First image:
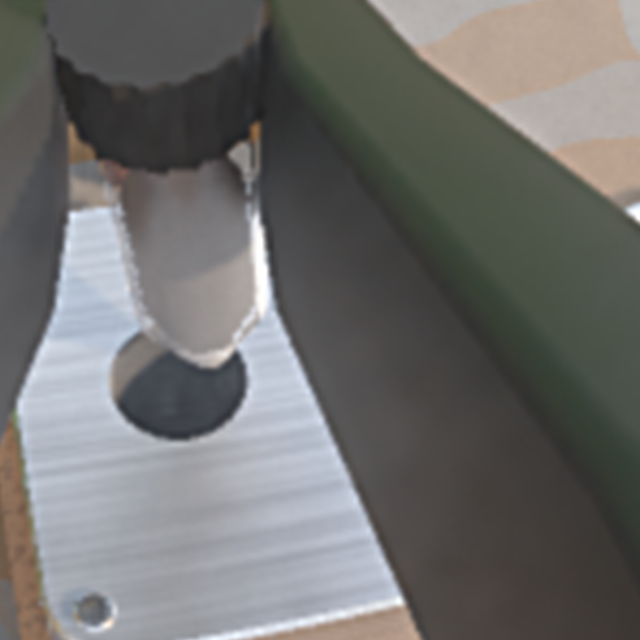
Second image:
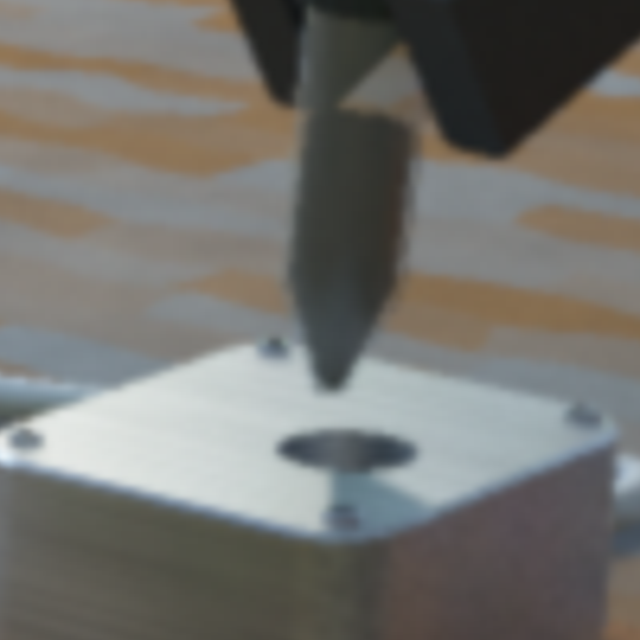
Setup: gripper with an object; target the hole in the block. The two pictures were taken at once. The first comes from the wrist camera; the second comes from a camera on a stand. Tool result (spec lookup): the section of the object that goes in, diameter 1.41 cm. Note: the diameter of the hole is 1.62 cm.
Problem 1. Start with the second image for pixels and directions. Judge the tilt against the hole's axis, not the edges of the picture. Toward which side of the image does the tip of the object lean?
Left
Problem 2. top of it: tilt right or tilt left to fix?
left
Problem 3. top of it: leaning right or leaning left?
right
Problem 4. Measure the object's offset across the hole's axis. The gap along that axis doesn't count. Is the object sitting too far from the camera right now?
Yes
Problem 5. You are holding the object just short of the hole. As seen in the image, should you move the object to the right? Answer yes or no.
Yes
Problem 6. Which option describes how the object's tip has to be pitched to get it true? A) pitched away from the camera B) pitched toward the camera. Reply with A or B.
B
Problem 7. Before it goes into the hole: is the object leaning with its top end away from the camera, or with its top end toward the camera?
toward
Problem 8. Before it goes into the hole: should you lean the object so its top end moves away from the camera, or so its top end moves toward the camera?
away
